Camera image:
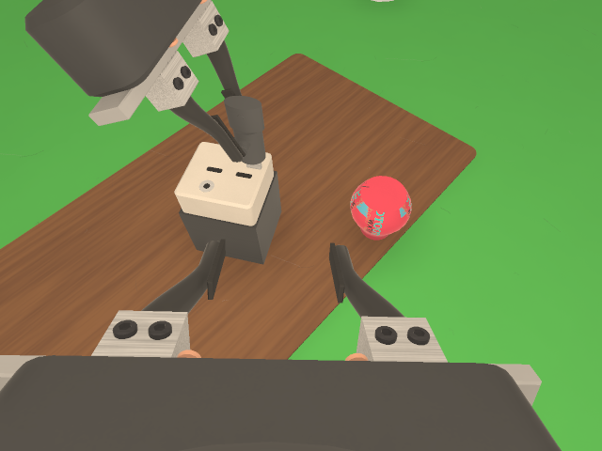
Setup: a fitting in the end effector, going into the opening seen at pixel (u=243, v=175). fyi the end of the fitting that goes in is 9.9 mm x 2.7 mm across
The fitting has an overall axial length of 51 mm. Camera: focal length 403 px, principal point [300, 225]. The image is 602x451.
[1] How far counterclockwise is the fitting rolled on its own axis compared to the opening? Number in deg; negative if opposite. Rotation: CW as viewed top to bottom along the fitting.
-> 0
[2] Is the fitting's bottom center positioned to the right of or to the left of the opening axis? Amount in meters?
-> Right, 0.008 m
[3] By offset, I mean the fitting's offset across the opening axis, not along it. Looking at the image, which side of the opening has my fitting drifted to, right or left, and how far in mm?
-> Right, 8 mm
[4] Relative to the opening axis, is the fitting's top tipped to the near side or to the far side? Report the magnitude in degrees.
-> 0°
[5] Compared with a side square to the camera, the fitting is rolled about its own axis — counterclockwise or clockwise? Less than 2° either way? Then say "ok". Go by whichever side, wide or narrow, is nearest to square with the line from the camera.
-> Clockwise
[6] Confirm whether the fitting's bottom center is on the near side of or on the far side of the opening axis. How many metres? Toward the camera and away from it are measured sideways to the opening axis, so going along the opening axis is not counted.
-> Near side, 0.004 m
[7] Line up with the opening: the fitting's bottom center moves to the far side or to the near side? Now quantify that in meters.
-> Far side, 0.004 m
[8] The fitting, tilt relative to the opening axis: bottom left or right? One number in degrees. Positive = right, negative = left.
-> 0
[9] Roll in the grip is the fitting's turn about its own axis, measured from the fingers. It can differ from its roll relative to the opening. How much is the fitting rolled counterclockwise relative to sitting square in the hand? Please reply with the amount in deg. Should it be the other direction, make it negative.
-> 0
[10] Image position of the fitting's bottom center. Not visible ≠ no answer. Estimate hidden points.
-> [254, 167]
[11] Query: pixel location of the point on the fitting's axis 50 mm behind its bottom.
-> [242, 103]
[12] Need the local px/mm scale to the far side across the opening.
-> 1.2
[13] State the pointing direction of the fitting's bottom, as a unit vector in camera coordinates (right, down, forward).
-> [0.03, 0.55, 0.84]
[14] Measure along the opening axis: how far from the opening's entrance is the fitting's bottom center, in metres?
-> 0.011 m
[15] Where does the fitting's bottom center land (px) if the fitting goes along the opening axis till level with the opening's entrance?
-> [256, 178]
